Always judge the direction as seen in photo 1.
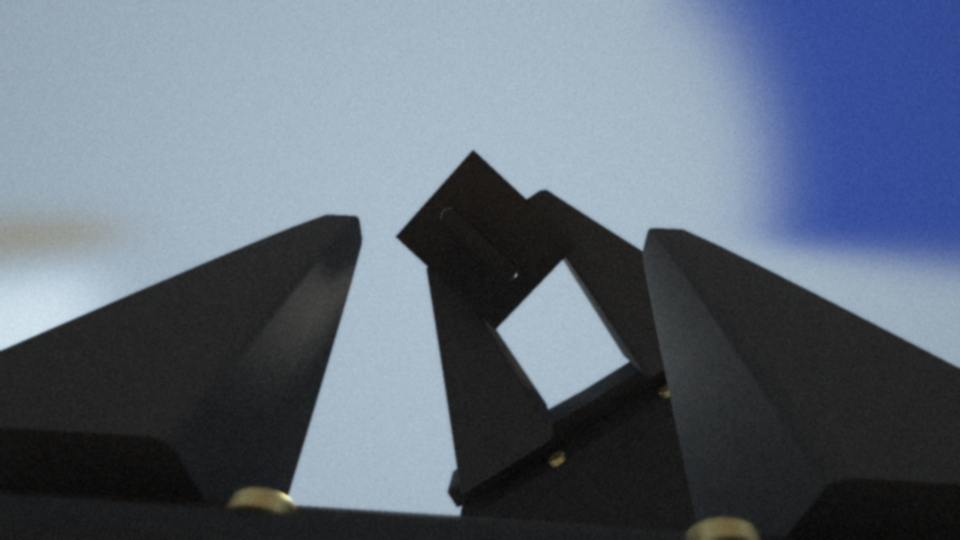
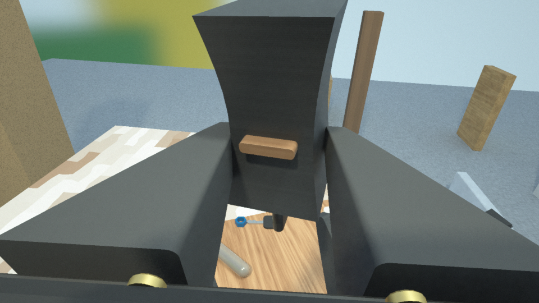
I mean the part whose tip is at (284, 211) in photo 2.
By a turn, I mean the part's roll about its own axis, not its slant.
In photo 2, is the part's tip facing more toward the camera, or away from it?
Away
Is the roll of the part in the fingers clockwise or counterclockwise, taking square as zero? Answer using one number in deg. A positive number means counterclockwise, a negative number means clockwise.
14
